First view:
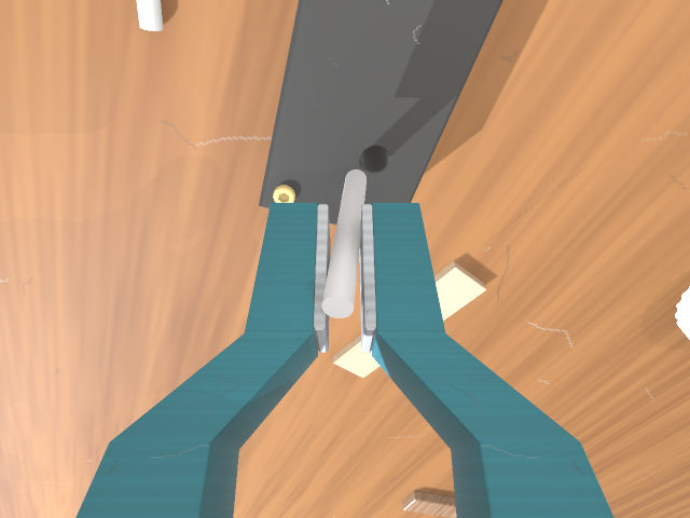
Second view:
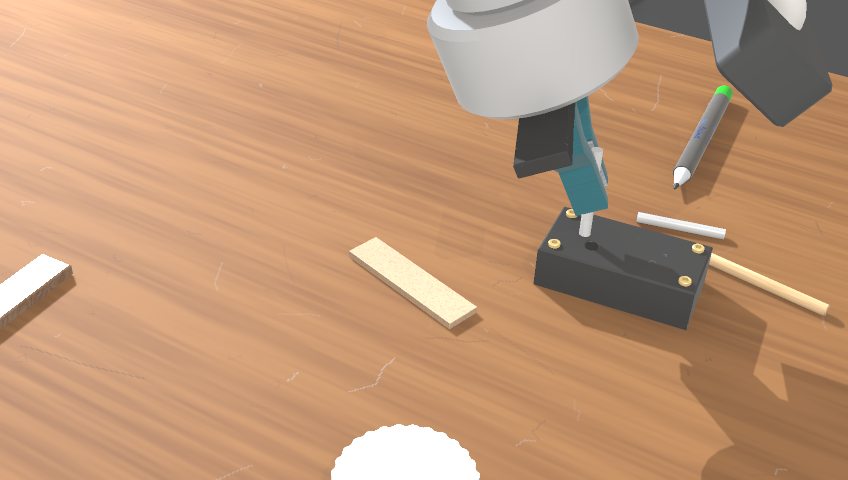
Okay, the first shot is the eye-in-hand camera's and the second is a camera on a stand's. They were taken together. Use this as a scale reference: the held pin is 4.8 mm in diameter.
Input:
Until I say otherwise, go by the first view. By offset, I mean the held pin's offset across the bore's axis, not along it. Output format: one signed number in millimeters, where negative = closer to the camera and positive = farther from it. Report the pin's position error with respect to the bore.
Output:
3.0

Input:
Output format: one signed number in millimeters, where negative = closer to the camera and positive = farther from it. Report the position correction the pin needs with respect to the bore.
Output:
-3.0

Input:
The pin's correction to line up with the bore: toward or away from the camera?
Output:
Toward

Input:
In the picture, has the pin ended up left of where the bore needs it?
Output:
Yes

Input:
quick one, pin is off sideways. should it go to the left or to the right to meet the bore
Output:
to the right

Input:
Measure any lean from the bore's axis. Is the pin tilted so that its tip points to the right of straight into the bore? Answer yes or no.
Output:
yes

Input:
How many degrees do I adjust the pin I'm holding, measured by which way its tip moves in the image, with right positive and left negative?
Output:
-5°

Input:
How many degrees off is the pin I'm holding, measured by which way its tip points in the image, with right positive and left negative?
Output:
5°
